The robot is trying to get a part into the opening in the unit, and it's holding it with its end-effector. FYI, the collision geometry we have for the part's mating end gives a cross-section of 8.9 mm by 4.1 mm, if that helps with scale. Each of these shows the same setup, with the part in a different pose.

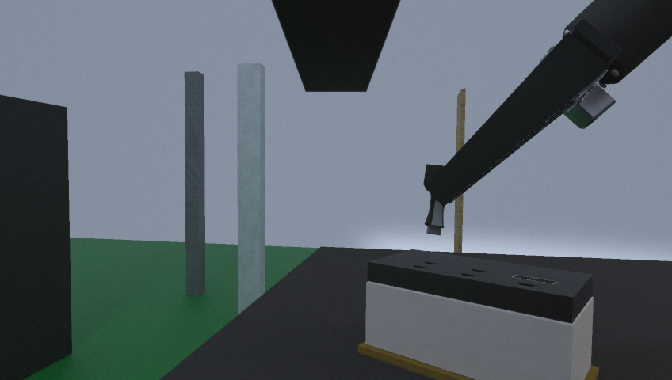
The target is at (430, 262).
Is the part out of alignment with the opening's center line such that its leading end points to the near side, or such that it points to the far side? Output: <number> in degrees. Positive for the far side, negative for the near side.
-15
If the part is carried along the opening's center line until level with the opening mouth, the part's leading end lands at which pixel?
(432, 263)
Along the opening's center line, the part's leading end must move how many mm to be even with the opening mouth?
19.0 mm

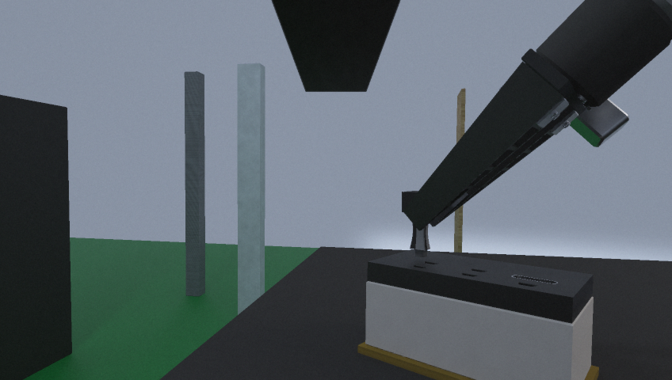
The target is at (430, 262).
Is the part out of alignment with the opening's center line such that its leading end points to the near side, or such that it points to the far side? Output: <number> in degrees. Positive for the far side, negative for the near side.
0
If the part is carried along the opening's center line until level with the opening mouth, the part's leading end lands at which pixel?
(419, 260)
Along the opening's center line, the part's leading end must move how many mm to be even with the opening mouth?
2.5 mm

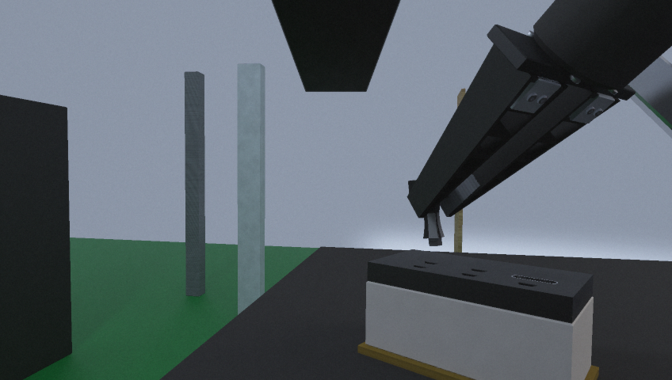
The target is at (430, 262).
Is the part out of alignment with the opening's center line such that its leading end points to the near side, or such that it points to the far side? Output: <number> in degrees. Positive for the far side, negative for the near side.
-3
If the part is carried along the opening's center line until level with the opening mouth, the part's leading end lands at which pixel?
(434, 263)
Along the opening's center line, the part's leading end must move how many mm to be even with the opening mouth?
11.4 mm

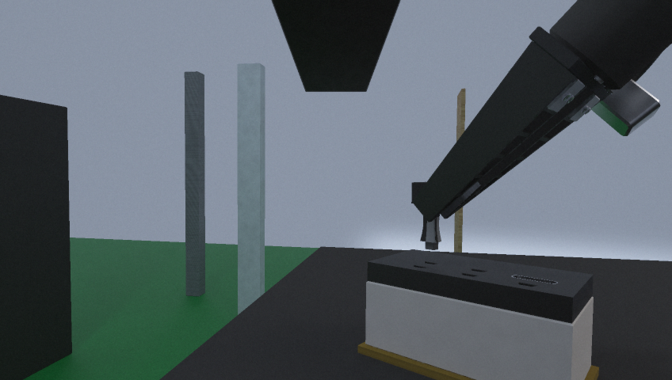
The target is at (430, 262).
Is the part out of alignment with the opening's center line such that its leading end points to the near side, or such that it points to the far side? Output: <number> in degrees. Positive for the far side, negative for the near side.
0
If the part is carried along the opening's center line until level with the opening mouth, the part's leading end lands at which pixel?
(430, 262)
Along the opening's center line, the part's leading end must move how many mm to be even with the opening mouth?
8.9 mm

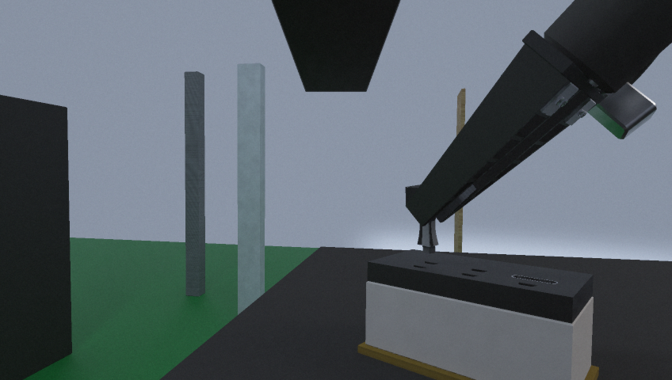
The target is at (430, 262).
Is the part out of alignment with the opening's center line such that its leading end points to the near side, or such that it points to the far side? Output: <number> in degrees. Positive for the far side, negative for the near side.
+5
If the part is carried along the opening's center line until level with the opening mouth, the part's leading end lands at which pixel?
(427, 262)
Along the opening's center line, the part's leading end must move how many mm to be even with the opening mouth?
6.8 mm

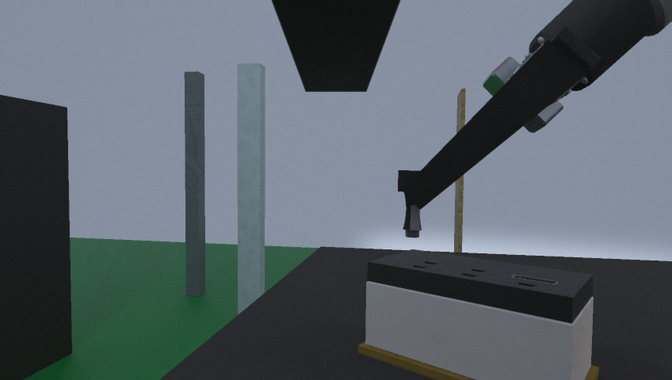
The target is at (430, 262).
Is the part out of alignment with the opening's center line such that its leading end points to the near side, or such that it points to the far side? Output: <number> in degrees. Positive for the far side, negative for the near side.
-1
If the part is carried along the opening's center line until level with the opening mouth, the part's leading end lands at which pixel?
(411, 262)
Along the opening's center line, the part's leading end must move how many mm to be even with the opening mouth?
16.3 mm

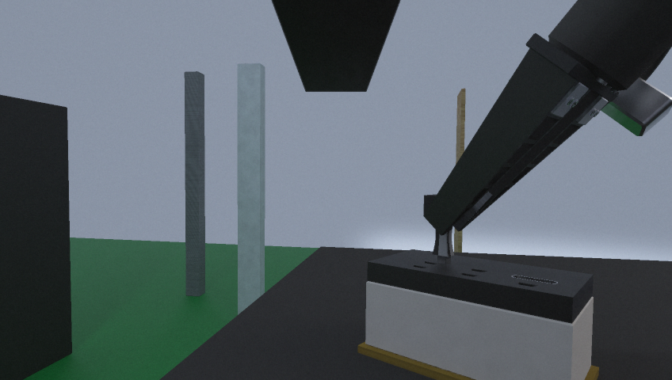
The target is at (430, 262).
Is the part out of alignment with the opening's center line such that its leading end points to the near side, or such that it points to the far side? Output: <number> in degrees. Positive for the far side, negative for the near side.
0
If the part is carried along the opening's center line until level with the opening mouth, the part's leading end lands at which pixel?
(443, 264)
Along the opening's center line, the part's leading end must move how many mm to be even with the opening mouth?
0.9 mm

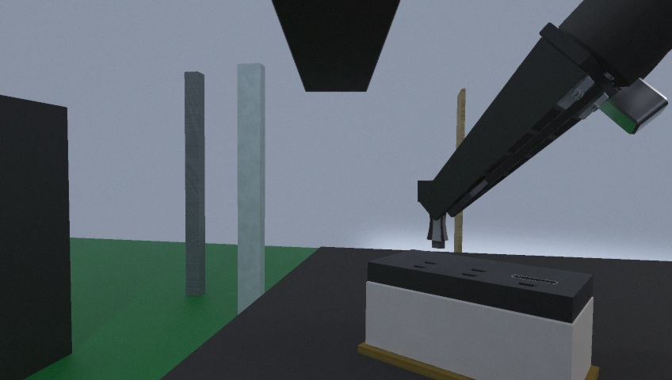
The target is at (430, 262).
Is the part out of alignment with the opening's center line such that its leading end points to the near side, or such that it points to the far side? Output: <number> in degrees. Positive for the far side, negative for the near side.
0
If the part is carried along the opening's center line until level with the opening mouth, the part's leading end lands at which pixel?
(436, 263)
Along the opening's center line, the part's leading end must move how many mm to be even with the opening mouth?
10.1 mm
